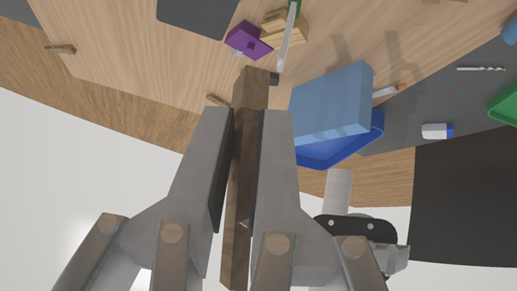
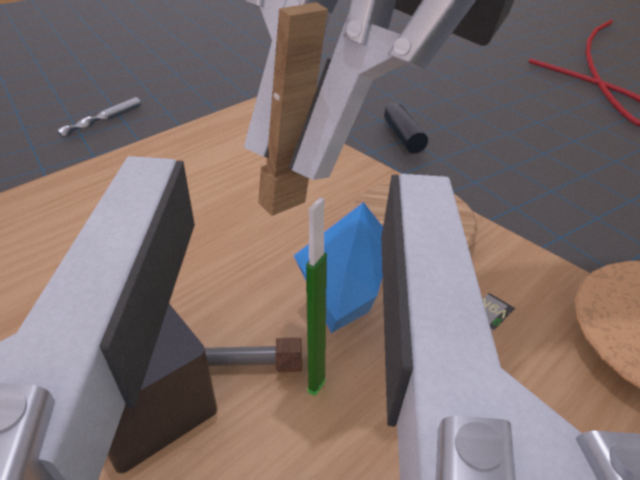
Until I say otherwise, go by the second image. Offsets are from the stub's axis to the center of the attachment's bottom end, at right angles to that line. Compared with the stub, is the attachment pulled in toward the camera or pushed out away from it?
Pulled in
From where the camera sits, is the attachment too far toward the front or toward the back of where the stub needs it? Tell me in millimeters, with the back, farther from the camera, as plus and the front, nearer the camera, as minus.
-1.7 mm
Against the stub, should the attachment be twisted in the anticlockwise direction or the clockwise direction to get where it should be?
anticlockwise
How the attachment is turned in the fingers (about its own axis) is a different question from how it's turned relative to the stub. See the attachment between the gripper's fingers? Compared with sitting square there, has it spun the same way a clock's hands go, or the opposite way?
It has spun the same way as a clock's hands, by 21°.
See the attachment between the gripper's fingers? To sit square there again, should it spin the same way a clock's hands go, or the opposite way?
It should spin the opposite way to a clock's hands, by 21°.
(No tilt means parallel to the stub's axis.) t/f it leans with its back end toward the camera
true
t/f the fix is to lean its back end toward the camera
false
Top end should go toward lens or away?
away
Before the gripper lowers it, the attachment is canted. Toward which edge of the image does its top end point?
Right
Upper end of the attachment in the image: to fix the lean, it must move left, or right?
left
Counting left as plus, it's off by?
12.3 mm
